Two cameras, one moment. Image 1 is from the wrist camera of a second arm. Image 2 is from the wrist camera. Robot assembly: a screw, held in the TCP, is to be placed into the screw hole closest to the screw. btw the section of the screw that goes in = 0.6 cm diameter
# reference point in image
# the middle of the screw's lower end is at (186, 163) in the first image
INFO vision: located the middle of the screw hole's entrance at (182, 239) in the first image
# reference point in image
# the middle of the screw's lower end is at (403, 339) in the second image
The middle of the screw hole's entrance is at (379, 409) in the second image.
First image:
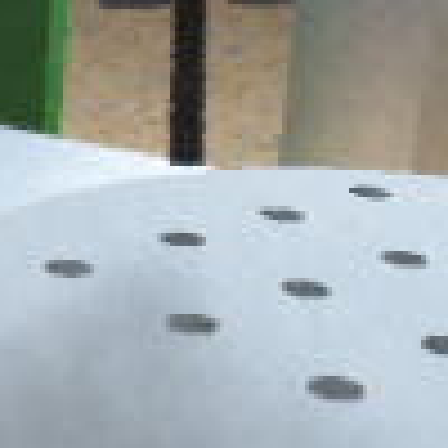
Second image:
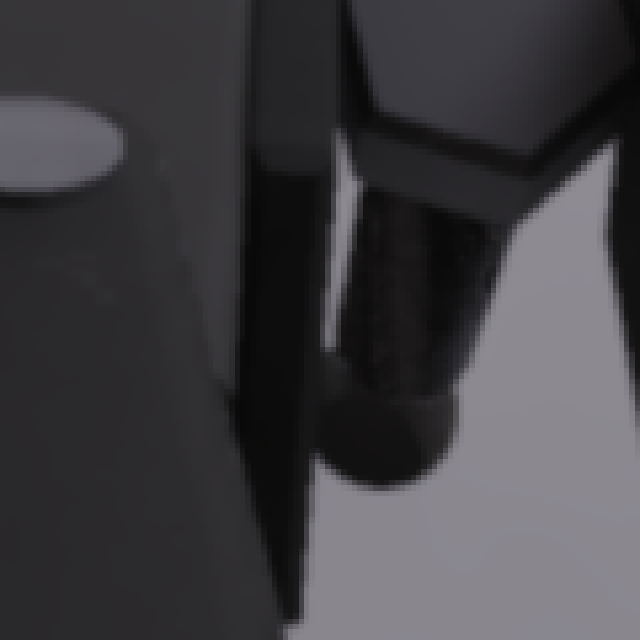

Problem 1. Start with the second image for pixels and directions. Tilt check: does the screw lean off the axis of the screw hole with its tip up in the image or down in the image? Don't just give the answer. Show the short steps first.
Tip at (403, 339)
30 mm back along its center line: (473, 72)
If it were straight, that would be at (466, 183)
The difference has a component of 112.7 px up in the image
At about 30.22 px/mm, that's 112.7 / 30.22 = 3.7 mm
Its top leans asin(3.7 / 30) = 7° that way, so its tip points down in the image
Final answer: Down
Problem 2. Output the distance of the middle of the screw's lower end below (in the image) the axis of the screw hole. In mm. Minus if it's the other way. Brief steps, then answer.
Tip at (403, 339), screw hole at (379, 409)
Gap along the axis ≈ 11.7 mm
Pushed straight in, it lands at (385, 382)
Its miss has a component of 27.5 px up in the image
Scale that way ≈ 22.1 px/mm
Offset = 27.5 / 22.1 = 1.2 mm
Final answer: -1.2
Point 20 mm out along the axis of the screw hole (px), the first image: (193, 113)
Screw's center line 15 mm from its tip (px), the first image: (188, 65)
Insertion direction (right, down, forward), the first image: [-0.07, 0.96, 0.26]
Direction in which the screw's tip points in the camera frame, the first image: [-0.02, 0.99, 0.15]
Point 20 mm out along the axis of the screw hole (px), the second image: (410, 335)
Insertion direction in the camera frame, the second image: [0.05, 0.31, 0.95]
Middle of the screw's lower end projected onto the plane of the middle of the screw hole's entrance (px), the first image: (179, 236)
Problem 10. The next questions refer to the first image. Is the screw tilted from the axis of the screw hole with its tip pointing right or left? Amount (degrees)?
4° right
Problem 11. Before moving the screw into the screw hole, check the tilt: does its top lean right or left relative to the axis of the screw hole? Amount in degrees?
4° left
